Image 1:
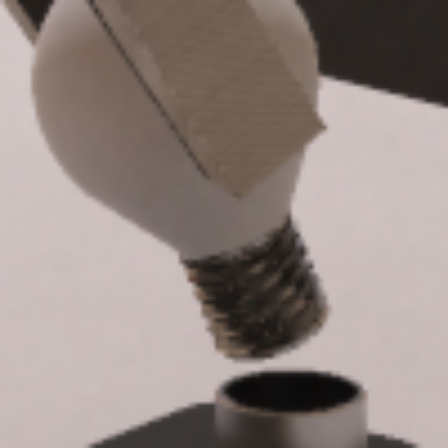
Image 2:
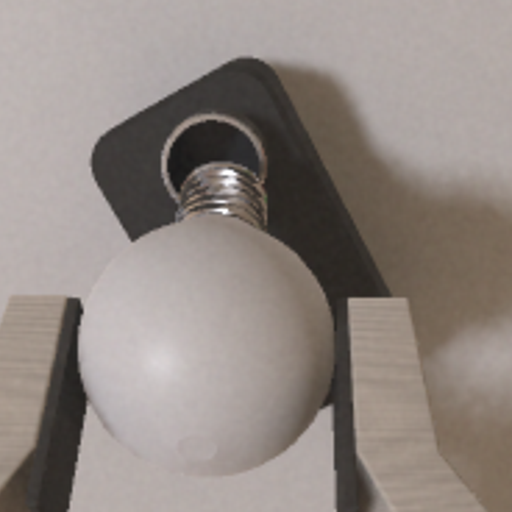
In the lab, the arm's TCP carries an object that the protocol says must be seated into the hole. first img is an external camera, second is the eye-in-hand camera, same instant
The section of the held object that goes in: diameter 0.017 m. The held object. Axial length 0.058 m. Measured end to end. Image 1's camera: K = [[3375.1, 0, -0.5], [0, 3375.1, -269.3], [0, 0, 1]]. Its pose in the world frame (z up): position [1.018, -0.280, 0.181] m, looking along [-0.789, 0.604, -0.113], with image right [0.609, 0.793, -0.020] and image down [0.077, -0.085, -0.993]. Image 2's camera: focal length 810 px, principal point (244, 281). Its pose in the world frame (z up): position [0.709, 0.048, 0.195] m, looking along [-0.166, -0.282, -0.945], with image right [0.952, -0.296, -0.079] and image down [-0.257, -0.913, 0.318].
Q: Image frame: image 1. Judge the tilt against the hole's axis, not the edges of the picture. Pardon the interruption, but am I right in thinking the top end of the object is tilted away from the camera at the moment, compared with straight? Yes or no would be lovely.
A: No
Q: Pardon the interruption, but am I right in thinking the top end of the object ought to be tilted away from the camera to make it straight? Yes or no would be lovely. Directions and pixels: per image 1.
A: Yes
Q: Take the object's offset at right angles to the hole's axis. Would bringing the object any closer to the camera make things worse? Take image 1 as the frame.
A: Yes
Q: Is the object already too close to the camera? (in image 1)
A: Yes
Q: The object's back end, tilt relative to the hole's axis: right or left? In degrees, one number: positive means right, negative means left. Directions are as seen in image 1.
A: -19
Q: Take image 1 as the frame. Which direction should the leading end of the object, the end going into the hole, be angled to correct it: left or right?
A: left
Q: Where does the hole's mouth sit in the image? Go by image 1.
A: (291, 391)
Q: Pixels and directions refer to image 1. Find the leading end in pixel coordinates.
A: (273, 329)
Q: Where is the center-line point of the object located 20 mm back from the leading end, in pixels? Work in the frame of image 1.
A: (224, 203)
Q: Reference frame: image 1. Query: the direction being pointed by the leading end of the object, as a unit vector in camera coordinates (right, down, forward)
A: [0.36, 0.90, 0.26]
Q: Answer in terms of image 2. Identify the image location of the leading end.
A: (223, 198)
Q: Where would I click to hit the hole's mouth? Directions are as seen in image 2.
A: (213, 167)
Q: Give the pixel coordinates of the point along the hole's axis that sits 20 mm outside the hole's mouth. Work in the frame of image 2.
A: (200, 188)
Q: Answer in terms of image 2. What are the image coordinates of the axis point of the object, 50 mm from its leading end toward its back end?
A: (202, 401)
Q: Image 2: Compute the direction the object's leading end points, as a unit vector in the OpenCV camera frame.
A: [0.04, -0.65, 0.76]
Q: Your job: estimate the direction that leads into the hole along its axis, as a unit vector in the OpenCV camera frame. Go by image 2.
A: [0.08, -0.32, 0.94]
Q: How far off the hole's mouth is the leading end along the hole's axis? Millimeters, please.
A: 10.0 mm
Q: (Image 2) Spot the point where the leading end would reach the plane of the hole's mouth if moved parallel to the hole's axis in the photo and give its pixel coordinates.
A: (228, 187)
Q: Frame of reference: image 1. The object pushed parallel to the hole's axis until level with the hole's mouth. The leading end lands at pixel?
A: (274, 400)
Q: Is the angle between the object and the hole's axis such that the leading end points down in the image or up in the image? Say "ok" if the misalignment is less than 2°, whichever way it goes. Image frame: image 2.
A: Up
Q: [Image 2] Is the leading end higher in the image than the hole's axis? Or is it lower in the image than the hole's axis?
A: Lower
